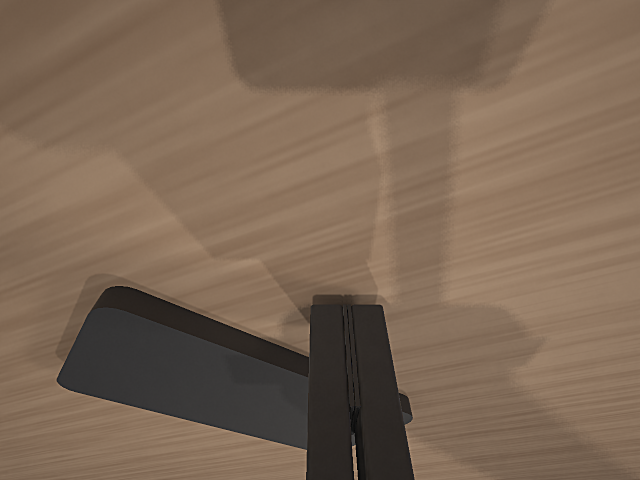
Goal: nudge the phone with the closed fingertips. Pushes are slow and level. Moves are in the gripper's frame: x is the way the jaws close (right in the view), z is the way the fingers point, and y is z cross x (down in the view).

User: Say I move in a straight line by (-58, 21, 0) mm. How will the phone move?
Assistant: It slides, and turns counterclockwise by about 25° (seen from above).
